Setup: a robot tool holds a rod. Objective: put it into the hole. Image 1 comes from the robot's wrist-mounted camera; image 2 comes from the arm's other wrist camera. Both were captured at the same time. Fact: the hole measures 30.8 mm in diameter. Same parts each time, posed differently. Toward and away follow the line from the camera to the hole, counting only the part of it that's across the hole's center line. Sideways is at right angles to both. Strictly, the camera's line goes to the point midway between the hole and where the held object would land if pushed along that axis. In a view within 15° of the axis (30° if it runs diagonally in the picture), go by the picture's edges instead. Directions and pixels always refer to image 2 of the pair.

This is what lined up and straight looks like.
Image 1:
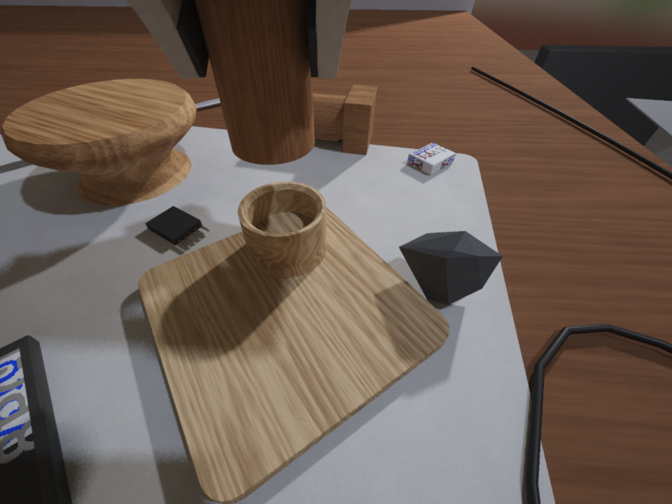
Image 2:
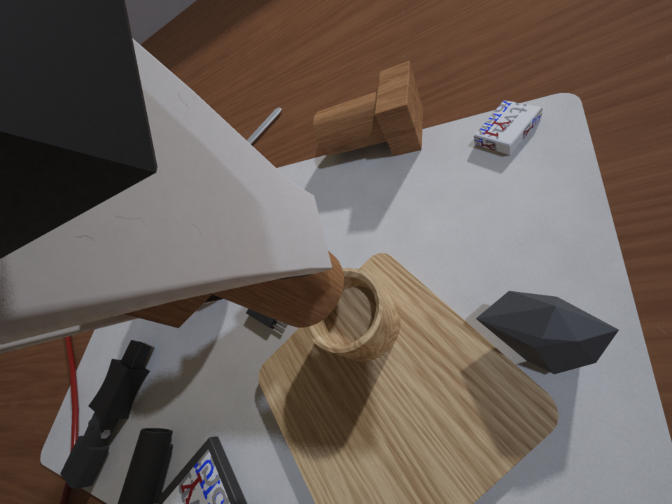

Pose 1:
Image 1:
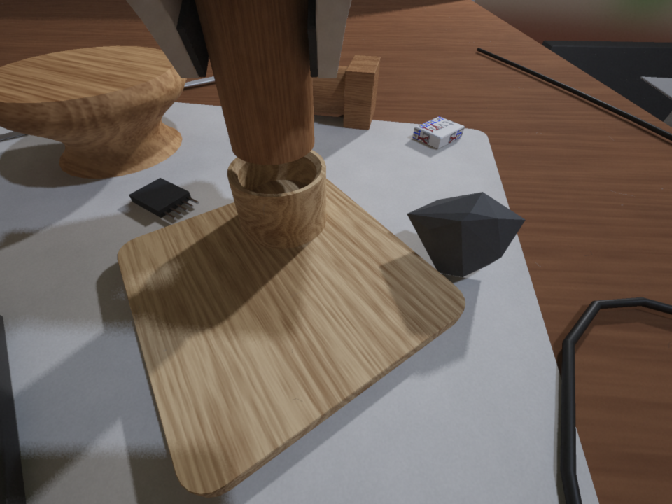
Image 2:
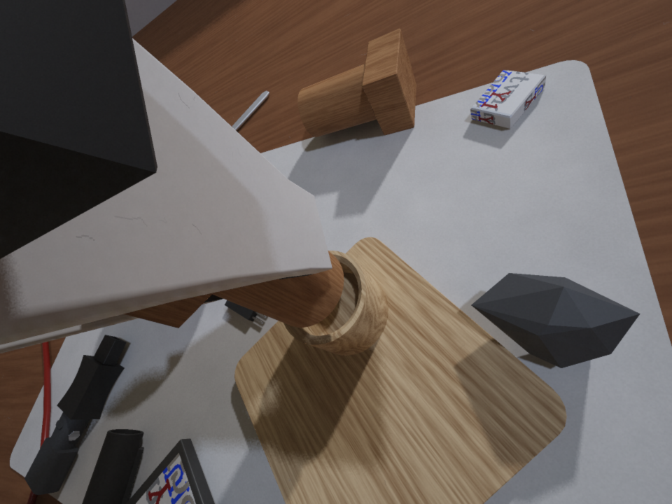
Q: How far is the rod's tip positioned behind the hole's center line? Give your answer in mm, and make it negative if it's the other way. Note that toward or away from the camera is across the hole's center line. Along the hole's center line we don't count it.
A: 0

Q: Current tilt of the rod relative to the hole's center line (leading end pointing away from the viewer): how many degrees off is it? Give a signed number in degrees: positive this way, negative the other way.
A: 0

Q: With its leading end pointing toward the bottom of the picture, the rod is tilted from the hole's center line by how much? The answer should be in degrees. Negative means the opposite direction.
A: 0

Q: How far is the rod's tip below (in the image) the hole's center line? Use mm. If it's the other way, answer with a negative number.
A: 0

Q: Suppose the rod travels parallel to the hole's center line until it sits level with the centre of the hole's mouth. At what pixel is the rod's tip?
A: (320, 294)

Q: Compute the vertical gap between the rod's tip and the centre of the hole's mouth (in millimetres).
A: 10 mm
